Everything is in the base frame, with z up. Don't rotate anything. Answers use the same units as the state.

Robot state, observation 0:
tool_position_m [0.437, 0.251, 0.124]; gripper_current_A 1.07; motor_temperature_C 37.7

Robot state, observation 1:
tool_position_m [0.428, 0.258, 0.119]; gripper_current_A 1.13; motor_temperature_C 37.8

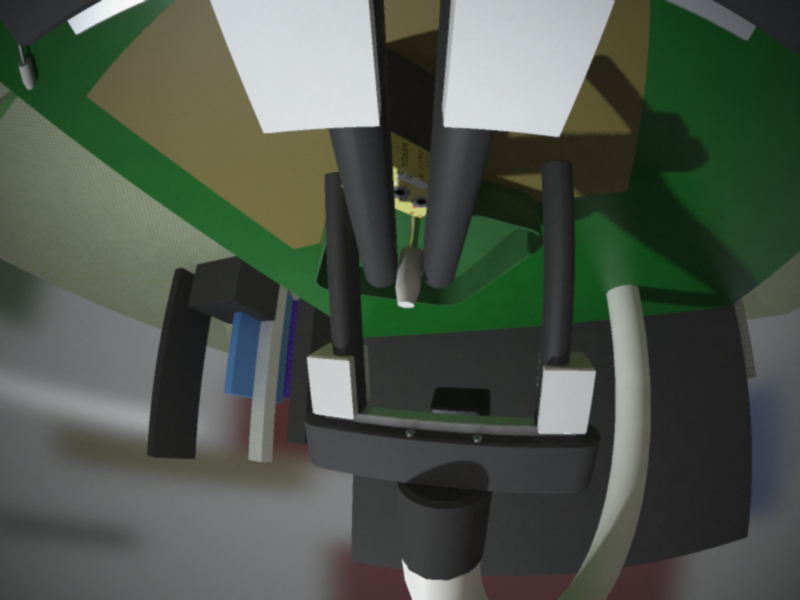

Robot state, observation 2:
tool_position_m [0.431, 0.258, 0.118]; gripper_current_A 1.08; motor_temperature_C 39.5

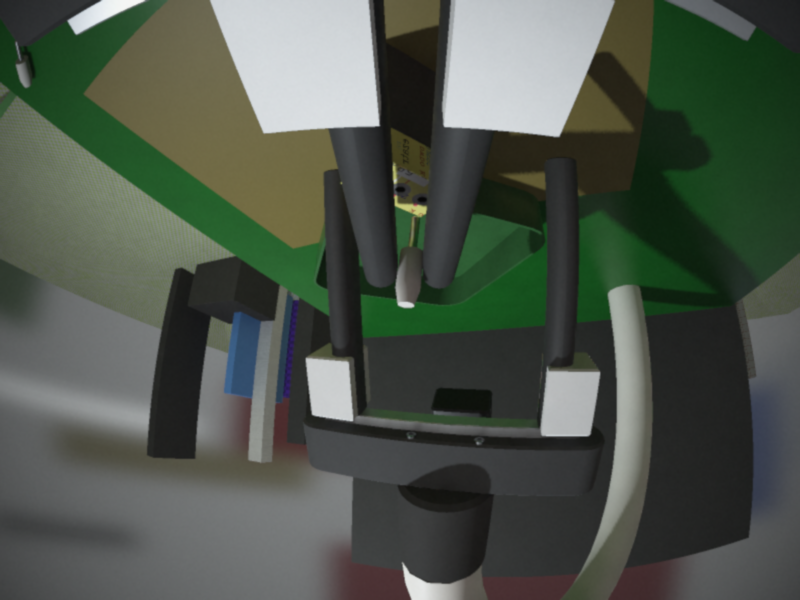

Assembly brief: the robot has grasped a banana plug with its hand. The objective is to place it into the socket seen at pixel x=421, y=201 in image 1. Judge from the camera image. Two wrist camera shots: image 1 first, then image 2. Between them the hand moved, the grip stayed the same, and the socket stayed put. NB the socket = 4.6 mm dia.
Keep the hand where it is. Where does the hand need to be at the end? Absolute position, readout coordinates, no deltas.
[0.431, 0.258, 0.118]
